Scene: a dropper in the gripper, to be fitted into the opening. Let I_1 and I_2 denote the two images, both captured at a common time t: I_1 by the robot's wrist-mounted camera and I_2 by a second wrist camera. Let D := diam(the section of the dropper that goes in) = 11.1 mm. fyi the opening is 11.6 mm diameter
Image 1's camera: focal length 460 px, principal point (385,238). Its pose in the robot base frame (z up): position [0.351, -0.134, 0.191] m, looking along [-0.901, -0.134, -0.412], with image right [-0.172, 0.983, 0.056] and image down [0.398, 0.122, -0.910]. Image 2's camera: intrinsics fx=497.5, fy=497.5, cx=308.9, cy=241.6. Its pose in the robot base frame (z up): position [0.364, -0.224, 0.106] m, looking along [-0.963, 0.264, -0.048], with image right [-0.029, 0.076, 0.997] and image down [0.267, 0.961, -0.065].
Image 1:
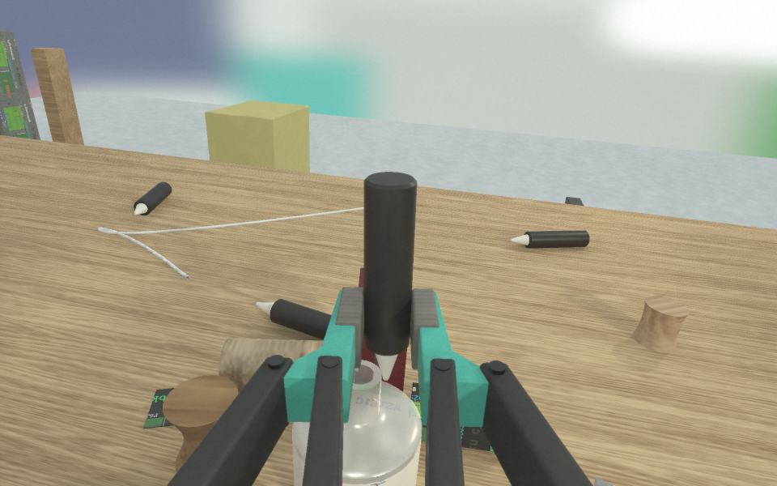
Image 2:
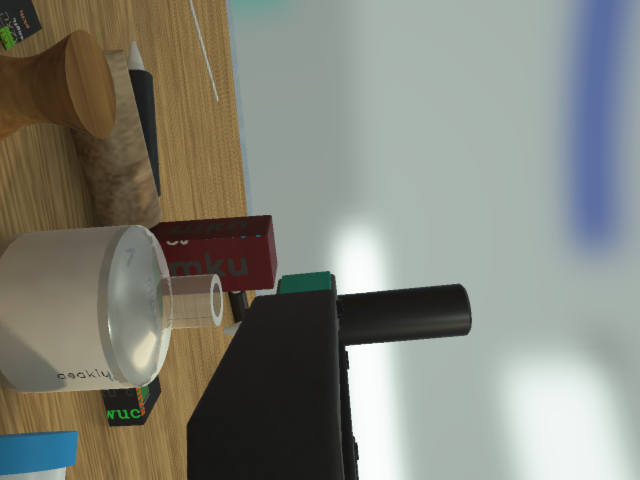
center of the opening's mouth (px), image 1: (359,374)
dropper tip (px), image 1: (385,378)
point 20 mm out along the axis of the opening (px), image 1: (361,333)
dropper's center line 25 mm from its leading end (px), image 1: (387,325)
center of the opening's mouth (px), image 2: (217,299)
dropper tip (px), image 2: (224,330)
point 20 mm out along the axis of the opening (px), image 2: (275,296)
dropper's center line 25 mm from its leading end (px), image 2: (296,324)
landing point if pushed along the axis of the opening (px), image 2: (219,331)
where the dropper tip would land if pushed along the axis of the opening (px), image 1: (385,381)
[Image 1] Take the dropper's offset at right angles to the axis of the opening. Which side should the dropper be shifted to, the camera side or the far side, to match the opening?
The far side, 3.3 mm.
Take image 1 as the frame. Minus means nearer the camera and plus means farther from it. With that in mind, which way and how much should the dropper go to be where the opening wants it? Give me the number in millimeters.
+3.3 mm
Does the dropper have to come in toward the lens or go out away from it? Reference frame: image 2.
in
